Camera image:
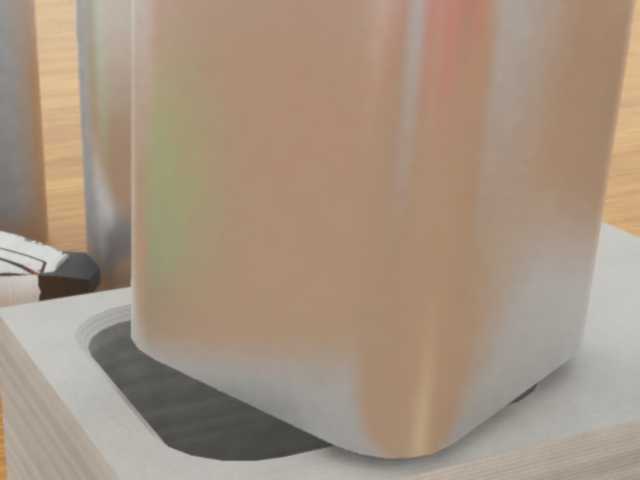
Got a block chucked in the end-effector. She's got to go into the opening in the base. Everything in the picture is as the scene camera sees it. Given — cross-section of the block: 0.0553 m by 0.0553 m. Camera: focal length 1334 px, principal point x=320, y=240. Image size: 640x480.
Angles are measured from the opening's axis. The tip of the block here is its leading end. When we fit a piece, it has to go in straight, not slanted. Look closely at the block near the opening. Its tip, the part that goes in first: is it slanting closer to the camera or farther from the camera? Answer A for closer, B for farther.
B
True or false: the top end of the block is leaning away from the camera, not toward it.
False
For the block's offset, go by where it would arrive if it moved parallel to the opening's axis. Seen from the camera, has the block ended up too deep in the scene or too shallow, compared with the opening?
Too shallow
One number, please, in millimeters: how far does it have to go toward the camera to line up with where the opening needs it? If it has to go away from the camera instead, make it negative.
-4.0 mm
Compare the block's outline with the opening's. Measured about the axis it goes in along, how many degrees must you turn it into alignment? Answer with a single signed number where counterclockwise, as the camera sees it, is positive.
-25.1 degrees
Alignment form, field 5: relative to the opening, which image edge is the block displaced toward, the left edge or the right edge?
Right edge
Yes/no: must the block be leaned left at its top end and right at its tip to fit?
yes
